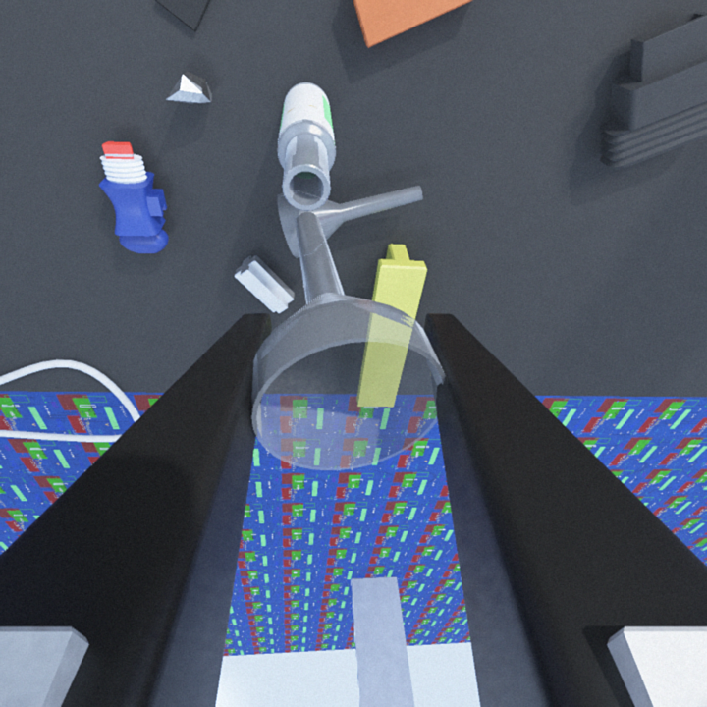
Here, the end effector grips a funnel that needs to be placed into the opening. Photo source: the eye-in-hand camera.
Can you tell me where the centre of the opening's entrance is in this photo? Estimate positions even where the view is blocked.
(306, 188)
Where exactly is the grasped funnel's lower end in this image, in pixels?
(307, 223)
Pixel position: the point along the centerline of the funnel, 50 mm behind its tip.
(331, 325)
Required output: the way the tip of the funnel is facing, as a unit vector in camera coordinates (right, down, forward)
[-0.18, -0.65, 0.74]
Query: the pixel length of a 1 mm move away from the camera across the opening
3.0
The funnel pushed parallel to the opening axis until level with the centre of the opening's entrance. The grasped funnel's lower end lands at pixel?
(307, 197)
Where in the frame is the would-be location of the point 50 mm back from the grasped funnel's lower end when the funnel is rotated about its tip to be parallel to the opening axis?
(307, 327)
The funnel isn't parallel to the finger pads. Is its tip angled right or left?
Left
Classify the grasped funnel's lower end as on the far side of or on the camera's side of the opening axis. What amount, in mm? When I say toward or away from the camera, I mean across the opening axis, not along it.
Far side, 3 mm
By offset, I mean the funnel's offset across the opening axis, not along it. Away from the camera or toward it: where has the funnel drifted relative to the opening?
Away from it
